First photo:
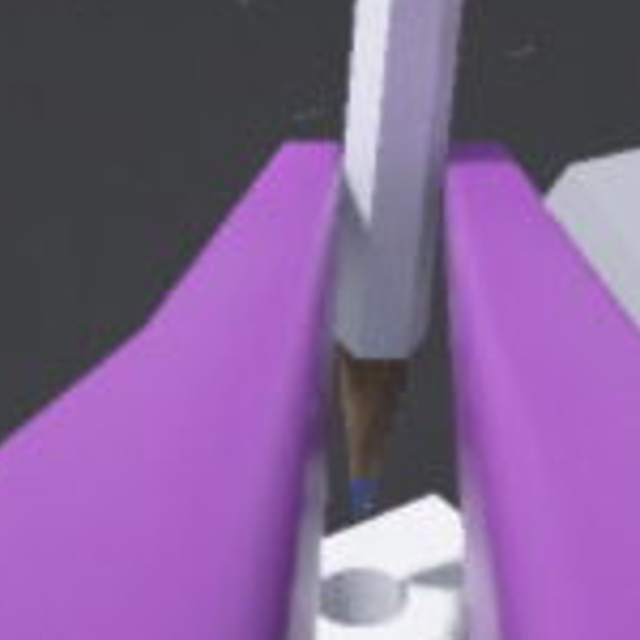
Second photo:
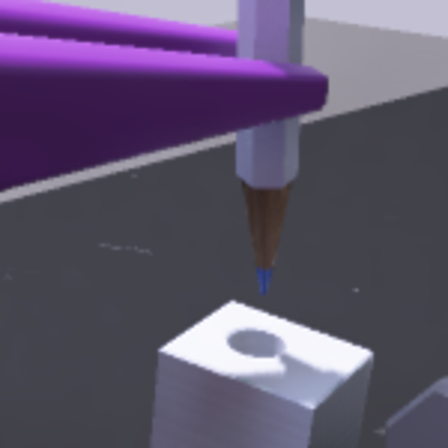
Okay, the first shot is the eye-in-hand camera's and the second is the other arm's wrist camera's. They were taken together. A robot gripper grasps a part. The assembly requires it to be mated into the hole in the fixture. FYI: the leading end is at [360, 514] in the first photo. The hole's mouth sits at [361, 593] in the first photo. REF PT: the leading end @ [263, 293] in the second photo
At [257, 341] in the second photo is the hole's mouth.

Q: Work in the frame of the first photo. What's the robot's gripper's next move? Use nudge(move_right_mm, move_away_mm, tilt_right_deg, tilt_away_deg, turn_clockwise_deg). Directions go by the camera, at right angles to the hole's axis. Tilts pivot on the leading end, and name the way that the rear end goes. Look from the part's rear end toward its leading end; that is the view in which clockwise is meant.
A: nudge(0.0, -0.1, -5, 9, 0)
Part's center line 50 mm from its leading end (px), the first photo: [398, 122]
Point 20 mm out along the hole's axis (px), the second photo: [270, 243]
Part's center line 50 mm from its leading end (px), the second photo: [270, 30]
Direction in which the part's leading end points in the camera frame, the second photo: [-0.07, 0.82, 0.57]
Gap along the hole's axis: 10.0 mm
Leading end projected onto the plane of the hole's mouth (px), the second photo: [257, 341]
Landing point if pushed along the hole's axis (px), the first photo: [361, 592]
